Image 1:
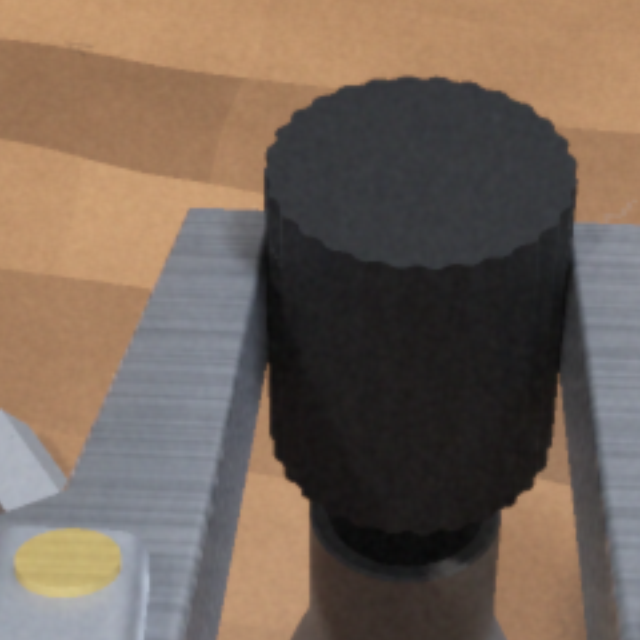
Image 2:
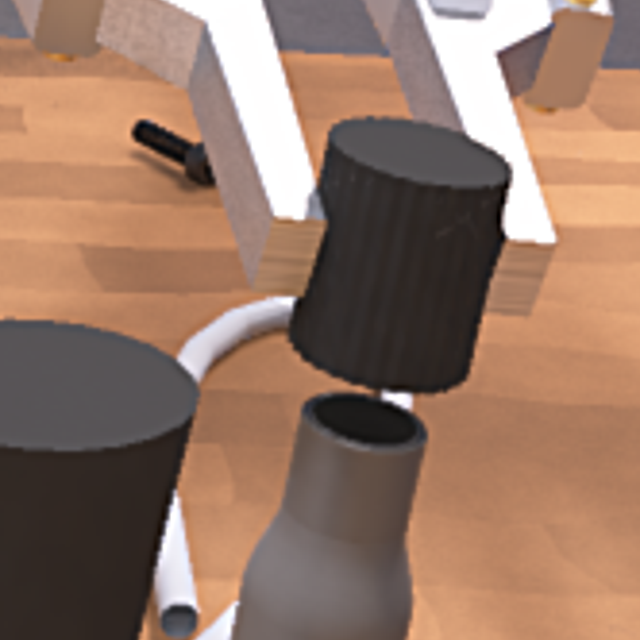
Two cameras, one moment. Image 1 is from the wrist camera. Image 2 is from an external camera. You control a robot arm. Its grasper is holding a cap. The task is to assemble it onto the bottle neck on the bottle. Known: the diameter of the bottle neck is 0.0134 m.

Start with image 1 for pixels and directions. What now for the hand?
It's lined up and straight, so guide it straight on.
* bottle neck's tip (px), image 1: (405, 505)
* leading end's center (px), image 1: (410, 427)
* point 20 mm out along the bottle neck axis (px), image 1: (413, 289)
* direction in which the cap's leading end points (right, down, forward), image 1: [-0.02, 0.79, 0.61]
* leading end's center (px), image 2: (378, 352)
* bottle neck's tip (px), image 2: (365, 419)
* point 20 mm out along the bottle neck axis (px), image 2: (403, 241)
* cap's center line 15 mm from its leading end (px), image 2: (407, 217)
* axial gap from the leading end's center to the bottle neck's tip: 8 mm
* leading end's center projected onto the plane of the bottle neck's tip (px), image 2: (363, 419)
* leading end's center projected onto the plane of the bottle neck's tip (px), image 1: (407, 505)
